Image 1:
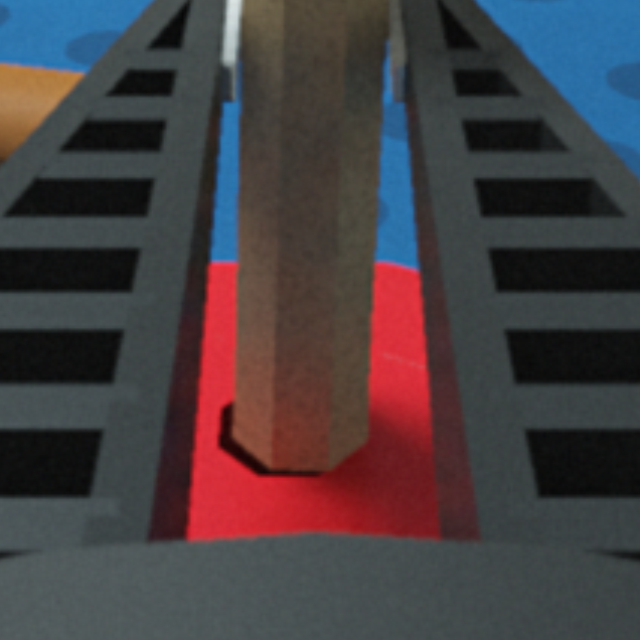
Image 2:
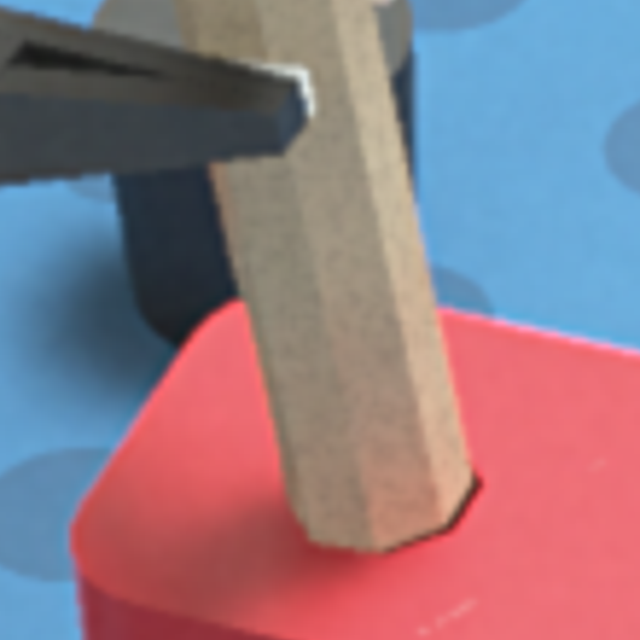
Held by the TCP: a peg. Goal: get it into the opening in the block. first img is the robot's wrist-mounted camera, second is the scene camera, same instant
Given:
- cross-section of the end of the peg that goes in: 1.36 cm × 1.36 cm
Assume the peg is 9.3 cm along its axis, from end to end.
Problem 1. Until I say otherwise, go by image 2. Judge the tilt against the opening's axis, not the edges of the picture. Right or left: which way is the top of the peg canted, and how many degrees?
Left, 5 degrees
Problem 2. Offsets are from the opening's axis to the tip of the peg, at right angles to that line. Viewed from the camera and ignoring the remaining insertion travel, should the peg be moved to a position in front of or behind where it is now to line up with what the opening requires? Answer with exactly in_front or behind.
behind
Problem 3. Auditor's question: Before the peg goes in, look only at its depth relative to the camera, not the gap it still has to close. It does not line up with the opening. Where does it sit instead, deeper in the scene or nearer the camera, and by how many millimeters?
Nearer the camera, 1.1 mm
